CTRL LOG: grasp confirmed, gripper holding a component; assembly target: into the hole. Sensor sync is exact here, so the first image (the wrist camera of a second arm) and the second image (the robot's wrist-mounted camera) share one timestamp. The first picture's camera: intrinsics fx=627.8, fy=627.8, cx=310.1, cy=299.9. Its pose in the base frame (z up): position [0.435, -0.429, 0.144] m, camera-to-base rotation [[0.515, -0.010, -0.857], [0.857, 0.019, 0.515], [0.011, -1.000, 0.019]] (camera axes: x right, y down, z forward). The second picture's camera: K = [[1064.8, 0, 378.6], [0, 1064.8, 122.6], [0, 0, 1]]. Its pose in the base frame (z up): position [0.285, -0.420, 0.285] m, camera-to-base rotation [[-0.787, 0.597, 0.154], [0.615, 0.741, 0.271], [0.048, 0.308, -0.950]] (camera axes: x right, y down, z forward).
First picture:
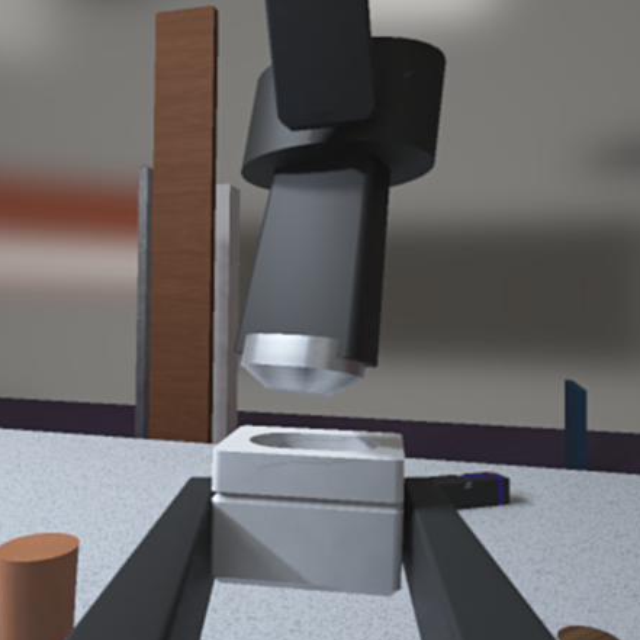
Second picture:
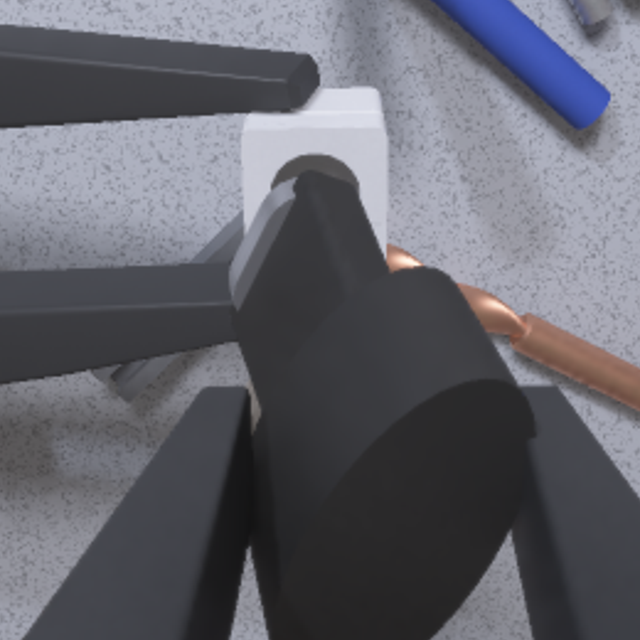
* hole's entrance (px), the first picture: [314, 441]
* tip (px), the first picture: [297, 392]
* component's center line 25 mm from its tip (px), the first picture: [316, 264]
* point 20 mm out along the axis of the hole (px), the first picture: [316, 337]
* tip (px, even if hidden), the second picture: [284, 234]
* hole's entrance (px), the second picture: [315, 223]
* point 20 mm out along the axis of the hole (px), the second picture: [314, 278]
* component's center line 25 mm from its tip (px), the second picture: [318, 323]
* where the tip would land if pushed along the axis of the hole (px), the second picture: [287, 209]
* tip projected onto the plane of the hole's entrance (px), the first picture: [296, 445]

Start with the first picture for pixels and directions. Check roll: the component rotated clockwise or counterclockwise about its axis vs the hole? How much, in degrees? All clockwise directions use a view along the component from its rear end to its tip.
27° clockwise

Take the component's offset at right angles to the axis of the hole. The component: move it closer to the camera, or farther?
Farther

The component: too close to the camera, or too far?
Too close

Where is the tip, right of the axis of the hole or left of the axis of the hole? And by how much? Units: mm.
3.3 mm left

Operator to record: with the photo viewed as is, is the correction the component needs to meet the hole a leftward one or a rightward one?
Rightward

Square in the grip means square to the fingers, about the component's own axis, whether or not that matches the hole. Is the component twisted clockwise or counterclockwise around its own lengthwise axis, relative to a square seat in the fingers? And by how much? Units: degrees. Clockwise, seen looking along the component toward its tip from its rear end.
28° clockwise

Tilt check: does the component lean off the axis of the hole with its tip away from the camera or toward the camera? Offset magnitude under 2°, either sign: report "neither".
toward

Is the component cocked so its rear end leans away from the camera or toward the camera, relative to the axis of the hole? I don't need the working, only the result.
away

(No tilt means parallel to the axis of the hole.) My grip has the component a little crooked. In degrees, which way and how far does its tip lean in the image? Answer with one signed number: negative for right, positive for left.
7°

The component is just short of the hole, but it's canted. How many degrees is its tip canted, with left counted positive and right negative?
+7°
